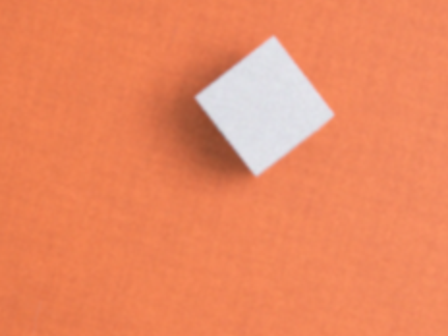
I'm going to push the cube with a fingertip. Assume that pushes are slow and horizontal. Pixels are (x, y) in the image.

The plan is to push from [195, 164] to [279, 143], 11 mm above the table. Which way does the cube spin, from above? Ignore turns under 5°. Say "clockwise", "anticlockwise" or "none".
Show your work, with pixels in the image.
In the image, it goes mostly right.
The center of mass is at [264, 111].
The push's line passes below the center of mass.
Pushing right, below the center of mass, turns it counterclockwise.
Answer: anticlockwise
